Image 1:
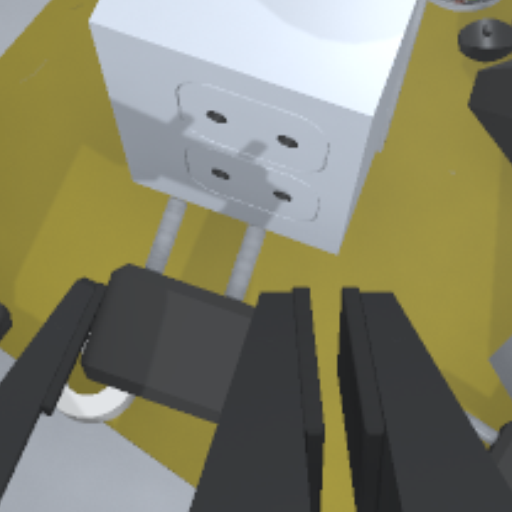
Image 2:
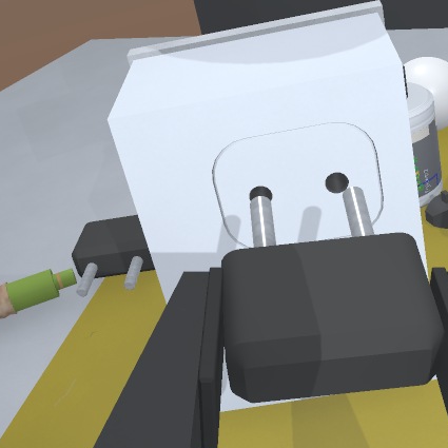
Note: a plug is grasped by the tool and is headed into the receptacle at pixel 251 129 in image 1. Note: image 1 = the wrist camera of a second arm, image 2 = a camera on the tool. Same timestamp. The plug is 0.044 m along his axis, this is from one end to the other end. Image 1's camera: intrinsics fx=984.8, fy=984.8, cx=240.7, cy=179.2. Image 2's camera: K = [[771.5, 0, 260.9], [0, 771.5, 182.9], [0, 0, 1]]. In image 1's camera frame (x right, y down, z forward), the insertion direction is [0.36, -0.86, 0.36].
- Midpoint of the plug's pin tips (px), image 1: [218, 213]
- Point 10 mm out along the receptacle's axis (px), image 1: [237, 163]
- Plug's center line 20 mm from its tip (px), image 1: [189, 296]
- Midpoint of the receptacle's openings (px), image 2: [298, 189]
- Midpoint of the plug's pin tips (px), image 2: [306, 197]
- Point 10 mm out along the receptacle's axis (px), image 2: [300, 210]
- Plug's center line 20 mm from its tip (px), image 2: [319, 268]
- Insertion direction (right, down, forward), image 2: [0.00, -0.47, 0.88]
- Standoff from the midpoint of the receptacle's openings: 2.86 cm
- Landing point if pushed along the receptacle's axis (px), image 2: [300, 139]
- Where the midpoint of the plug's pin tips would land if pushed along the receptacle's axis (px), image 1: [262, 108]

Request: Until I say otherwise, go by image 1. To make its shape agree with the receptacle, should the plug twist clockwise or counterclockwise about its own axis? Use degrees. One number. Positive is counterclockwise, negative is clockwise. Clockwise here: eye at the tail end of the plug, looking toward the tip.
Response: 7

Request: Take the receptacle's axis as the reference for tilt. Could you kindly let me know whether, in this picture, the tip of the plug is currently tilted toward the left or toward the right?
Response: The tip is tilted toward the left.

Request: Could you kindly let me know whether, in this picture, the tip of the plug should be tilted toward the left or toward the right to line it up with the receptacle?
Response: The tip should be tilted toward the right.

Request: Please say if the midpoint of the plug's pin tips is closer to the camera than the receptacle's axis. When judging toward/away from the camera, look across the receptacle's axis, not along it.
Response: Yes

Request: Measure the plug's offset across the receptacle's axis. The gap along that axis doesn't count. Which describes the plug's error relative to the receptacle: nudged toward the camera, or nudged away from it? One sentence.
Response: It's nudged toward the camera.

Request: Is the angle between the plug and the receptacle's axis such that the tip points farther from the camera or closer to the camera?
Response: Closer

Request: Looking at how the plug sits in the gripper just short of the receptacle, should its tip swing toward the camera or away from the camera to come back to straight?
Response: Its tip should swing 12° away from the camera.

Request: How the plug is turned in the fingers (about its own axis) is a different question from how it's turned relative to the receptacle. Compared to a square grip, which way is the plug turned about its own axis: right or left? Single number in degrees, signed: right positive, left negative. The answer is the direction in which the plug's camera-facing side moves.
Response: -4

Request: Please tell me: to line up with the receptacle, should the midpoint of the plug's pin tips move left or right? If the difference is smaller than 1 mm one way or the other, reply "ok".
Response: ok

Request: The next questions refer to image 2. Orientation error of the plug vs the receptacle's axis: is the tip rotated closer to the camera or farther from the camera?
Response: Closer

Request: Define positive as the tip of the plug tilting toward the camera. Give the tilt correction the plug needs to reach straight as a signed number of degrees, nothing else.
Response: -12

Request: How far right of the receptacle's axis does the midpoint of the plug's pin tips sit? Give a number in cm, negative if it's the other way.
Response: 0.16
